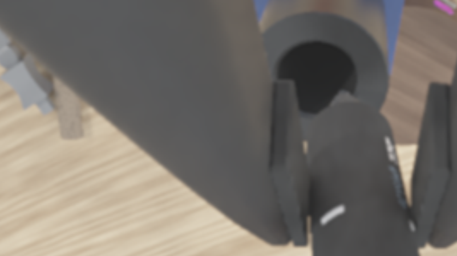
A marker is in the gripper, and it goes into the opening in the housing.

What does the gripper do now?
Swing the marker's back end 5° left, pivoting on its leading end. Move the marker 5 mm left and 1 mm closer to the camera. Then slide it straight in.
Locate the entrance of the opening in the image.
[316, 80]
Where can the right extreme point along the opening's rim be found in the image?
[357, 83]
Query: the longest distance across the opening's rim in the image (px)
82 px
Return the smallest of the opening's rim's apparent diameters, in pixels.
73 px
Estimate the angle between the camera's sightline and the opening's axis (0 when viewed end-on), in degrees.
23°
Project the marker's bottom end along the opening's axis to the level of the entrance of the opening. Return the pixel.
[343, 88]
